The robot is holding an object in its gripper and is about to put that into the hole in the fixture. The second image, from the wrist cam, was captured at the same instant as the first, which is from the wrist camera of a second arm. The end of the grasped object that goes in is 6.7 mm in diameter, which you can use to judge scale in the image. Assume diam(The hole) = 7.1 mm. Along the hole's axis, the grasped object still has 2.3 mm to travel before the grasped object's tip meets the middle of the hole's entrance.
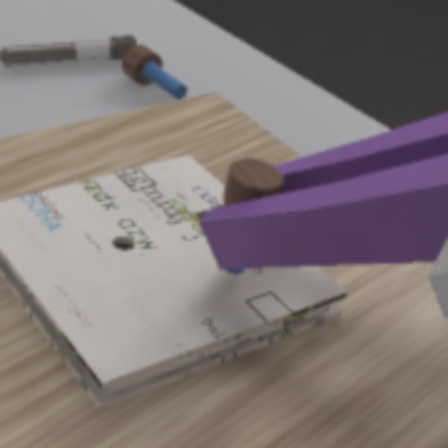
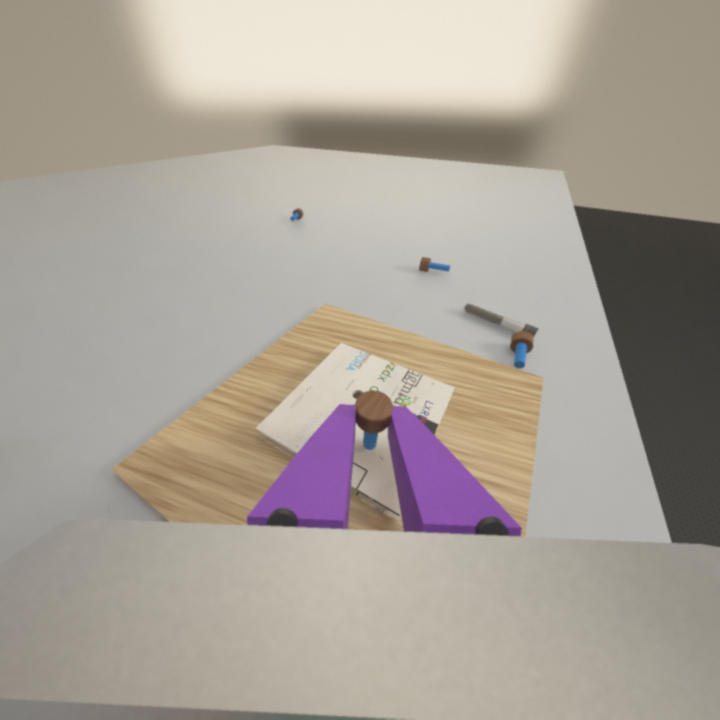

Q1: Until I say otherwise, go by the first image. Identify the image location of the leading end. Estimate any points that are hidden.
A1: (233, 267)
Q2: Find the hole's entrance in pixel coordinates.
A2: (123, 243)
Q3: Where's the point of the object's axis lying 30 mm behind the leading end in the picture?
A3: (255, 179)
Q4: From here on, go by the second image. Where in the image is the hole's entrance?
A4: (358, 394)
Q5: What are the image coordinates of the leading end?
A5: (369, 443)
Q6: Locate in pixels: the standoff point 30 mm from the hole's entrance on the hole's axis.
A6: (359, 355)
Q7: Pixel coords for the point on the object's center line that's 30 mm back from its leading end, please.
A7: (373, 407)
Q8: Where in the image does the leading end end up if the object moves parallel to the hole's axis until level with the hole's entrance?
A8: (369, 445)
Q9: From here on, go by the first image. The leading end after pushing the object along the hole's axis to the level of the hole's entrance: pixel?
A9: (232, 273)
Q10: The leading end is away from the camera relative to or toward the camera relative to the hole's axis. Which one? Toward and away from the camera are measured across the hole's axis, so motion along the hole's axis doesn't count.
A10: Toward
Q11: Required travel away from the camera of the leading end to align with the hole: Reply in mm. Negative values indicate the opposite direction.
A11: 6.5
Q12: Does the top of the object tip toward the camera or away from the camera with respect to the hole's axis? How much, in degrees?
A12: Toward, 1°
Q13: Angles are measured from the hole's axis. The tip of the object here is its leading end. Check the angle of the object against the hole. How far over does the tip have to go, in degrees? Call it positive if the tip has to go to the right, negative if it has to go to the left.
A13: +3°
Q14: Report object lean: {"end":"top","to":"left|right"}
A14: {"end":"top","to":"right"}
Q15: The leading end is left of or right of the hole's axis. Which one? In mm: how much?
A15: Right, 32.1 mm
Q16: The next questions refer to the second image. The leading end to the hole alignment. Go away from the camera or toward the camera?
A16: Away
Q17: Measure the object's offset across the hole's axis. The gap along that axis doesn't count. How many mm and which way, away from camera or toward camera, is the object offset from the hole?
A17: 32.0 mm toward the camera.
